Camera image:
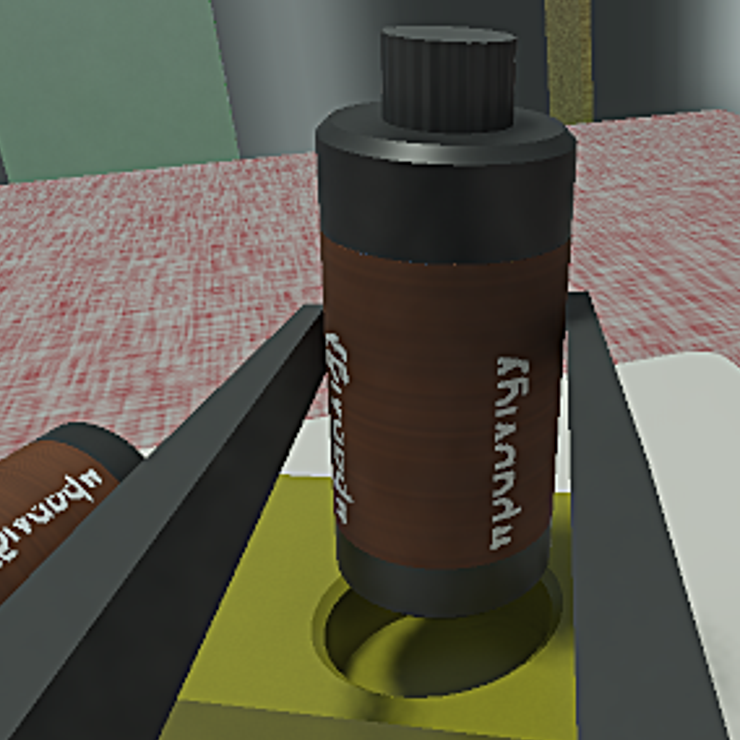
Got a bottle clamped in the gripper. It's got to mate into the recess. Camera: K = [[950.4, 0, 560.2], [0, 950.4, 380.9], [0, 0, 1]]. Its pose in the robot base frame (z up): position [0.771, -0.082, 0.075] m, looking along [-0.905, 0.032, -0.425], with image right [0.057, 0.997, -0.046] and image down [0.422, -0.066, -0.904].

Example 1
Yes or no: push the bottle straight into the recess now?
No. Tilt the bottle's top 6° to the left, pivoting on its lower end. Shift the bottle 2 mm to the left and 2 mm toward the viewer. Then push it straight in.
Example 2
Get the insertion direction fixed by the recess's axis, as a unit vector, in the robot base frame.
[0.00, 0.00, -1.00]
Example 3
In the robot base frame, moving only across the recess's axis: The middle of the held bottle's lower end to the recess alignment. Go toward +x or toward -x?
+x
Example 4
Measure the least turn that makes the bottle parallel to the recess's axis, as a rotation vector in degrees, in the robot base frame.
[6, -1, 0]
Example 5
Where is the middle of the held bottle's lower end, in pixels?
[444, 557]
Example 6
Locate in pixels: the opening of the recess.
[438, 607]
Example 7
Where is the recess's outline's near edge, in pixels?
[447, 686]
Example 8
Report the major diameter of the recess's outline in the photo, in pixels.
231
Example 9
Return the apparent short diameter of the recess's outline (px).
144
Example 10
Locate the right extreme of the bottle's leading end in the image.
[536, 551]
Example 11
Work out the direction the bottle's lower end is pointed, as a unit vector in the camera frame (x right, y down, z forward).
[-0.06, 0.90, 0.43]
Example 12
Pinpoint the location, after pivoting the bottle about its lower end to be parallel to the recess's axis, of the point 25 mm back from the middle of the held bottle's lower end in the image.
[430, 436]
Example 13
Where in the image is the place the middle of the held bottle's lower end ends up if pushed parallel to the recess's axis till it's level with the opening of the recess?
[449, 598]
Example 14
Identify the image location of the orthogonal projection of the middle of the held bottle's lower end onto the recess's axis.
[433, 565]
